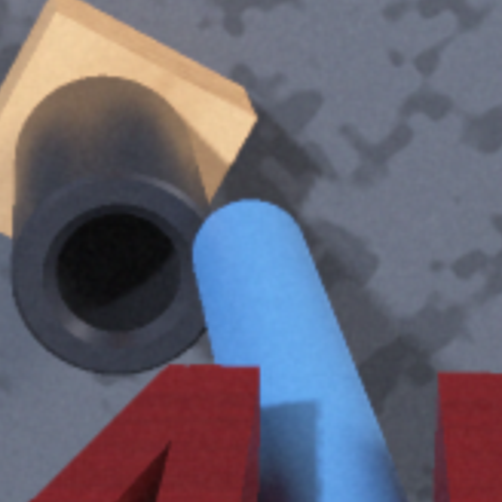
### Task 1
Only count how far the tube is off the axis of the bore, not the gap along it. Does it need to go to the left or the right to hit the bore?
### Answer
left
